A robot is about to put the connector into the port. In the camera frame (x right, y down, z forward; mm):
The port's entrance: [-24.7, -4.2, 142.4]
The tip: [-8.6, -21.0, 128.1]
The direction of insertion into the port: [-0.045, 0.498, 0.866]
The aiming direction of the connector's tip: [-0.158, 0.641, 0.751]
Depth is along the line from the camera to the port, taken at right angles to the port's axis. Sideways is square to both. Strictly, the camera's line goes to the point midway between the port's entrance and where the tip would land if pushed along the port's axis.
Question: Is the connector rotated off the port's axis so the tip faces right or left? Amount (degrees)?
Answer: 8 deg left
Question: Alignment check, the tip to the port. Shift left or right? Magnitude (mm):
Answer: 16 mm left
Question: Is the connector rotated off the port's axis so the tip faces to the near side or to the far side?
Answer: Near side
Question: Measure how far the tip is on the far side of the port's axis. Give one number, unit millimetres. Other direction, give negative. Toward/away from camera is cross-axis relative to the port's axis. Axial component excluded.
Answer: 5
